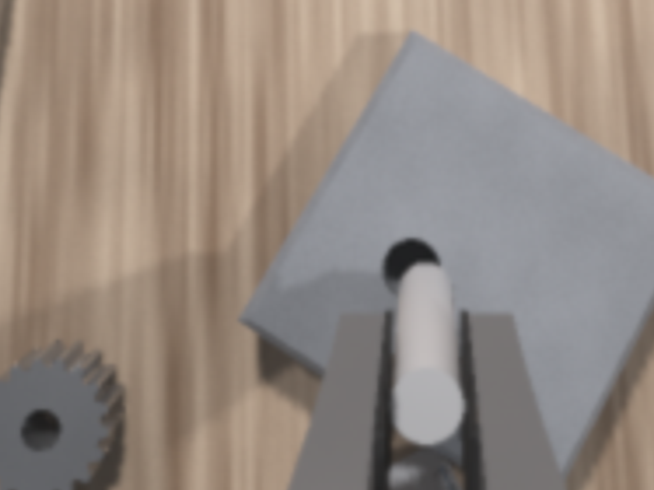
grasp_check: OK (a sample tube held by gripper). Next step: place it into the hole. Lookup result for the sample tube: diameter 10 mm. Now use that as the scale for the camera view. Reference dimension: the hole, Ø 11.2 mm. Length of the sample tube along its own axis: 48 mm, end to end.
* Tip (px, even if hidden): (426, 289)
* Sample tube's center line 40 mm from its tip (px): (426, 381)
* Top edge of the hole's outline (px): (411, 238)
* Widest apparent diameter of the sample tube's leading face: 50 px
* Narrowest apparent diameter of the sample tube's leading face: 48 px
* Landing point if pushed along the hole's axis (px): (425, 286)
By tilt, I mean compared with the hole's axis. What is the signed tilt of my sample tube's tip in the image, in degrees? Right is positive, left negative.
2°
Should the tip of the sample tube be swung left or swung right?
It should be swung left.
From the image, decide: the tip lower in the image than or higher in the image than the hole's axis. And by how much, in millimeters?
Lower, 3.2 mm
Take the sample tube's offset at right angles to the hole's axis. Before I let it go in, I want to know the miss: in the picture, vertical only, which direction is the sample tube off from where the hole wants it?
Down
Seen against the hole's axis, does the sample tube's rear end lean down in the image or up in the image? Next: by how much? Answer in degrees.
Down, 5 deg
